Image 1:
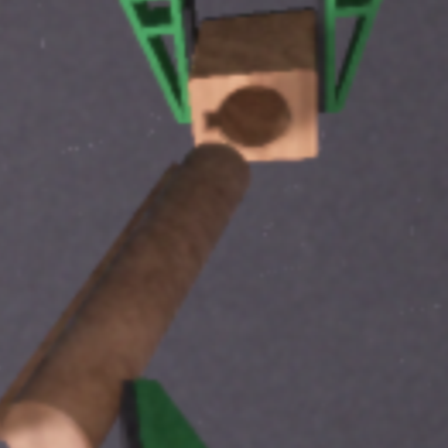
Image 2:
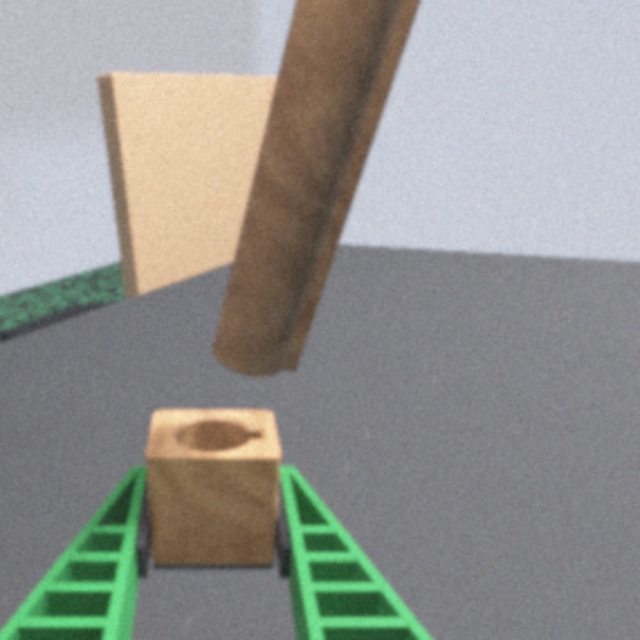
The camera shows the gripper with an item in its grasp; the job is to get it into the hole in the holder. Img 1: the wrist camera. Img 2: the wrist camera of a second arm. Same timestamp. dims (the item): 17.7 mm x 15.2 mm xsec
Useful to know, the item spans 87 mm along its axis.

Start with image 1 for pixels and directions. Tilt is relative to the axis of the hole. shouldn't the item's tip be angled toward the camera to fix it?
yes

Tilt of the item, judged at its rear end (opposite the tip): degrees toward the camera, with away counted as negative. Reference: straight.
6°

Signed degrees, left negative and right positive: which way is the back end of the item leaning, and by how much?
-13°

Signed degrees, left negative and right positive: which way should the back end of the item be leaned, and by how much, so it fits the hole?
+13°

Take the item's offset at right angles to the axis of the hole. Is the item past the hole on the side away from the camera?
Yes

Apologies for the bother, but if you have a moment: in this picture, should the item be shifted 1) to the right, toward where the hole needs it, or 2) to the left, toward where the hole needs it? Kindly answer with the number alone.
1

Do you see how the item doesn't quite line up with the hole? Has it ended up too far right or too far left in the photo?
It's ended up too far left.
